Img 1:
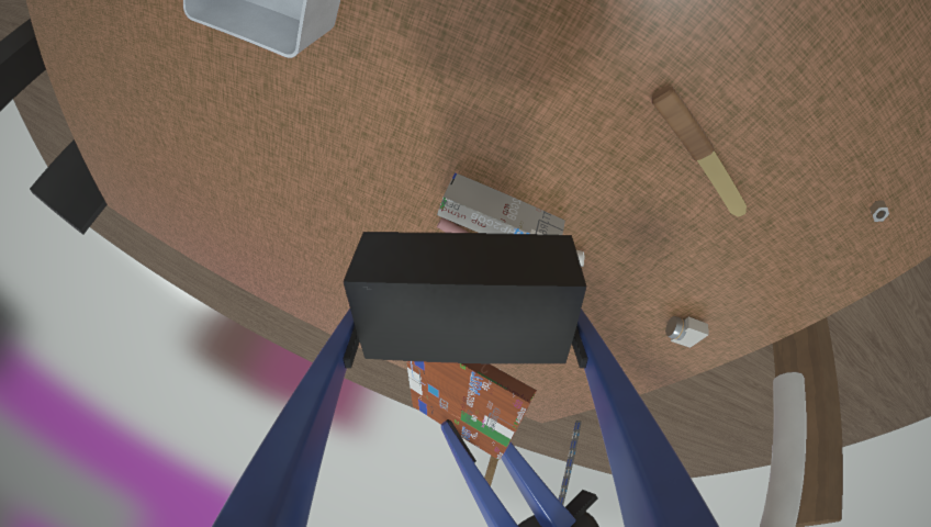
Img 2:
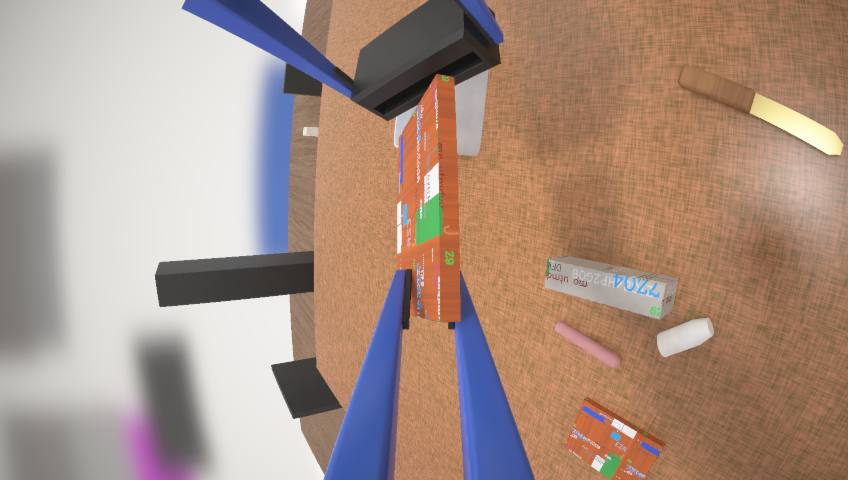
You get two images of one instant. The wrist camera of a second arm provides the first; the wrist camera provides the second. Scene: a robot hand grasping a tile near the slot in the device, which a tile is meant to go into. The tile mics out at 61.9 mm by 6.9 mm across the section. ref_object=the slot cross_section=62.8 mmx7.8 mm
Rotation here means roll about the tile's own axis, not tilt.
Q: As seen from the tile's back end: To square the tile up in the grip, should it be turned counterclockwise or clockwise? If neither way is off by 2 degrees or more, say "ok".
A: counterclockwise

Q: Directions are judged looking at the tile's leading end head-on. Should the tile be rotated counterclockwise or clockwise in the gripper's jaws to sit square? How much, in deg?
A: clockwise, 17 degrees
